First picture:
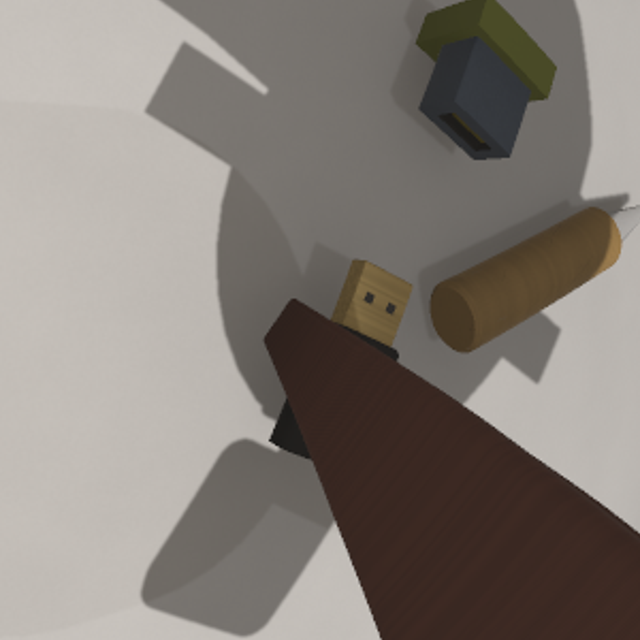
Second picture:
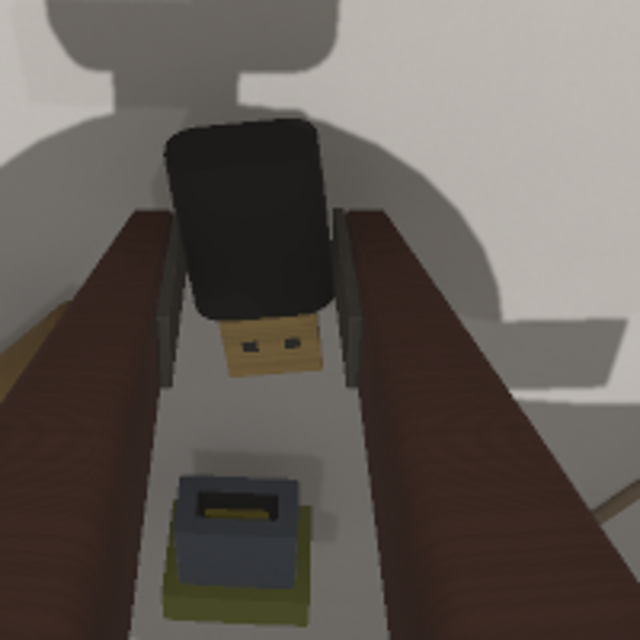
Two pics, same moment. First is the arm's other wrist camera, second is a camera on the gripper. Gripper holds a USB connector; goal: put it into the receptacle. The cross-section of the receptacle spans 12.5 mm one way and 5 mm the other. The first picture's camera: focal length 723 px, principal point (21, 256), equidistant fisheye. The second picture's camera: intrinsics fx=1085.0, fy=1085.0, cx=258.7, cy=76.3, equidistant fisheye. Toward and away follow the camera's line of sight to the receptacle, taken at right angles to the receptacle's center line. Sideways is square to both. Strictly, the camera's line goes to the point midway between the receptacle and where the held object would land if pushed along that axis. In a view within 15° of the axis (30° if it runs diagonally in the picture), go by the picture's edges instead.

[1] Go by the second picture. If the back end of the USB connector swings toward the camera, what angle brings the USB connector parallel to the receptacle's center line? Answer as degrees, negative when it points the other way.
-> 1
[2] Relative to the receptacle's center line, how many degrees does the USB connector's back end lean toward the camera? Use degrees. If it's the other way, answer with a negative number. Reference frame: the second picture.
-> -1
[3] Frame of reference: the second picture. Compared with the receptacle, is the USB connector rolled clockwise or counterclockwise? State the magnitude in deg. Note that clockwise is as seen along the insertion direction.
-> 3° counterclockwise
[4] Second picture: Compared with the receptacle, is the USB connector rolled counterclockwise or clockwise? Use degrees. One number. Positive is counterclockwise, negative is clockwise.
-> 3
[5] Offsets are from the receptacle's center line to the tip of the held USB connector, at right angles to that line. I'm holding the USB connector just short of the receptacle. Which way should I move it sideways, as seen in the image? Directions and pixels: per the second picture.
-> Left.
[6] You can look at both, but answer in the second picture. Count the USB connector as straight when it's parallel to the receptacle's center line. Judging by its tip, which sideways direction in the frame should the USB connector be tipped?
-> Left
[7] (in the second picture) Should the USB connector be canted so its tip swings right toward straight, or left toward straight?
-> Left
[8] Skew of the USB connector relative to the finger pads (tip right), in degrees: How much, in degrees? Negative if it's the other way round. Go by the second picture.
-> 7
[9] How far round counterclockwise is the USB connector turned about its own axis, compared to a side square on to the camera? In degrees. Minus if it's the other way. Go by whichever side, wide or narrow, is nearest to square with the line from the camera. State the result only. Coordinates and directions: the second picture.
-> -6
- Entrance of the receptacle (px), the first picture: (465, 132)
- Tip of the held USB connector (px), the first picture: (383, 272)
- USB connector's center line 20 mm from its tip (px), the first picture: (343, 377)
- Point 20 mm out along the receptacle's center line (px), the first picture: (429, 221)
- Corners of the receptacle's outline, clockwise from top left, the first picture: (436, 115), (453, 112), (492, 149), (475, 151)
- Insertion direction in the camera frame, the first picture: [0.49, -0.87, 0.04]
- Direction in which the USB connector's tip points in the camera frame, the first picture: [0.38, -0.92, 0.01]
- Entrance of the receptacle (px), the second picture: (237, 505)
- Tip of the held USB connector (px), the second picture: (276, 362)
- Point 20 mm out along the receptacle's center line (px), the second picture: (236, 425)
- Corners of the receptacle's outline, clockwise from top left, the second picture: (197, 490), (279, 494), (278, 521), (194, 517)
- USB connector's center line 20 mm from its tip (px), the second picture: (257, 247)
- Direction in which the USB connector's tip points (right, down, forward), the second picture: [0.12, 0.84, 0.52]
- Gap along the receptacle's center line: 33.5 mm
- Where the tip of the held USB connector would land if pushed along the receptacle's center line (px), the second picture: (272, 507)
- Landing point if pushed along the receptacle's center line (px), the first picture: (448, 116)
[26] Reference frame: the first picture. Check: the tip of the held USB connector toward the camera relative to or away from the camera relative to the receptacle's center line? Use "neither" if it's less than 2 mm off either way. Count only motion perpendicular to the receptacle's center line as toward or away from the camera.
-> Toward
